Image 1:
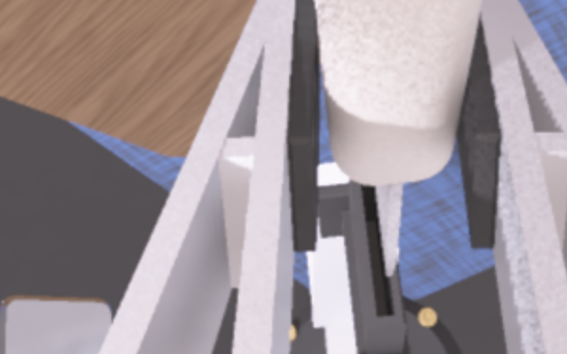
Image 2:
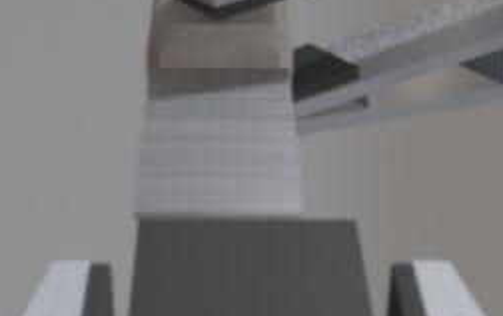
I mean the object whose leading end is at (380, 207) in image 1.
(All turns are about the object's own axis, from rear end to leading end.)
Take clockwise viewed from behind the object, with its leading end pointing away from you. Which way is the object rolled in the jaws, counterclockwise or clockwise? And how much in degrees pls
Counterclockwise, 6°

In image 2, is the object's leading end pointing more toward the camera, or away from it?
Toward

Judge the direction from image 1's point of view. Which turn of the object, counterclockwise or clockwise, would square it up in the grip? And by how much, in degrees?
Clockwise, 6°

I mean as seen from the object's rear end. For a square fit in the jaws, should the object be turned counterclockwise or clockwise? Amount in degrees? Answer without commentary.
Clockwise, 6°

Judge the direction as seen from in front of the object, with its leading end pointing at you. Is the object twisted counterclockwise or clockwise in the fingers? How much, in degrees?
Clockwise, 6°
